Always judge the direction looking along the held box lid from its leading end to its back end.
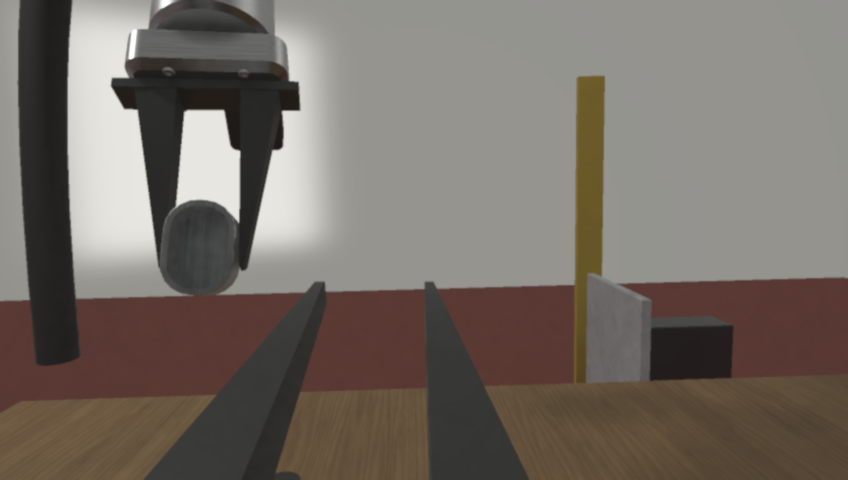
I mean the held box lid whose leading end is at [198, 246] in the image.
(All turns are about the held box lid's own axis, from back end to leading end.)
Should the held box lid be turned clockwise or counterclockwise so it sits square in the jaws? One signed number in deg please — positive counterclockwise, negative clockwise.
+6
